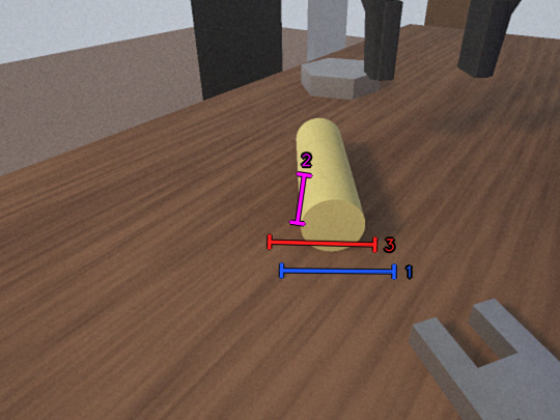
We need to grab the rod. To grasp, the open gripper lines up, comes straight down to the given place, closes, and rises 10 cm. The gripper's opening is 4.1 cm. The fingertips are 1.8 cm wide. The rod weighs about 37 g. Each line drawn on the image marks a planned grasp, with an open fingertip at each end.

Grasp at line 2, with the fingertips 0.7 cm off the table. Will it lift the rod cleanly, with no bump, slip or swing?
No.
